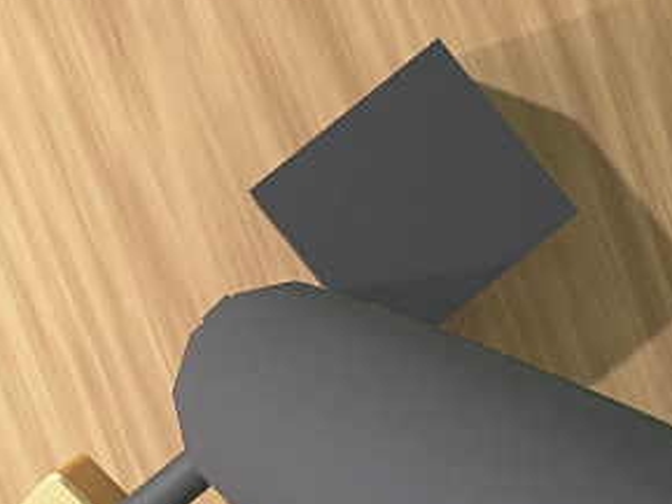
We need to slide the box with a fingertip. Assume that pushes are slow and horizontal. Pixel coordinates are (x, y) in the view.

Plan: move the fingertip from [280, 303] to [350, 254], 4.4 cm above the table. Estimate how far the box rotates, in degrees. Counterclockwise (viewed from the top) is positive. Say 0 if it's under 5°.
0
